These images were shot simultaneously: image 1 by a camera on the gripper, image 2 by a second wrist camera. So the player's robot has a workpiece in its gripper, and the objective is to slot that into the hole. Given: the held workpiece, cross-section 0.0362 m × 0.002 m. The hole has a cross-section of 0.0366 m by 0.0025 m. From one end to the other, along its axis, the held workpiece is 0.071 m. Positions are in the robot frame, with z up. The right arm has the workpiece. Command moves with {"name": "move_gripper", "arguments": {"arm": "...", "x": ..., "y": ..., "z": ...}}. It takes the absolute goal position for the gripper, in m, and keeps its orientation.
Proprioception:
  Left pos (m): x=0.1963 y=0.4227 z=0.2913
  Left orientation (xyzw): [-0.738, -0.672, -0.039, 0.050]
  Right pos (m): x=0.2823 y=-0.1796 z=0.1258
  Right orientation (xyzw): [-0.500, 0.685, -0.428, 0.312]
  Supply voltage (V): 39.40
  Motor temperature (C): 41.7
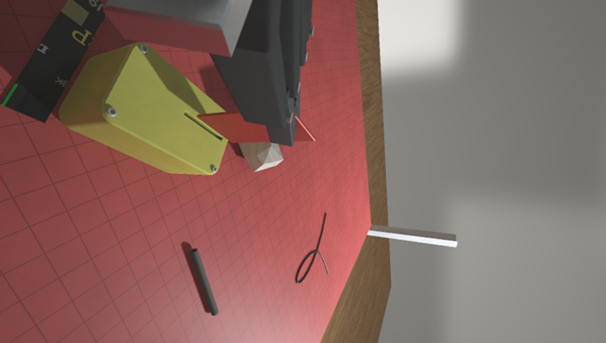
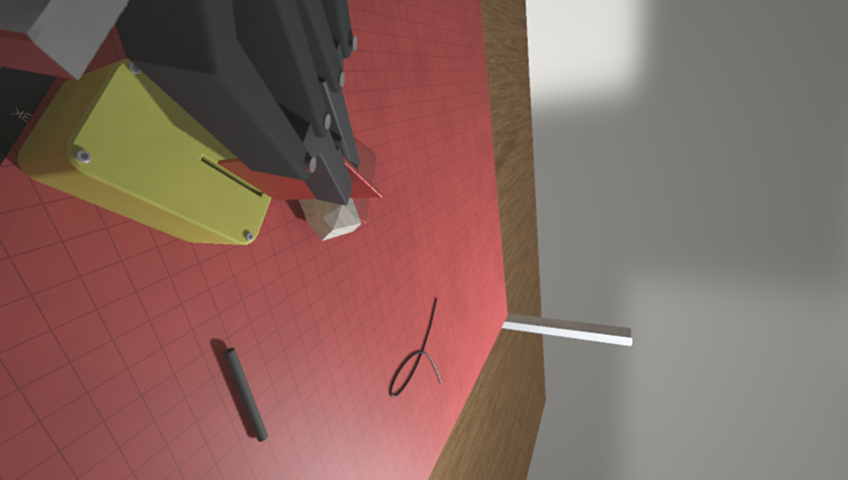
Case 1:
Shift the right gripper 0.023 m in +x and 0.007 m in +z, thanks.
{"name": "move_gripper", "arguments": {"arm": "right", "x": 0.3053, "y": -0.1796, "z": 0.1328}}
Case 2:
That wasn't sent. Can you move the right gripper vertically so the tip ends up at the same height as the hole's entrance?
{"name": "move_gripper", "arguments": {"arm": "right", "x": 0.2823, "y": -0.1796, "z": 0.1161}}
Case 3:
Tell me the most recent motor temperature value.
41.7 C
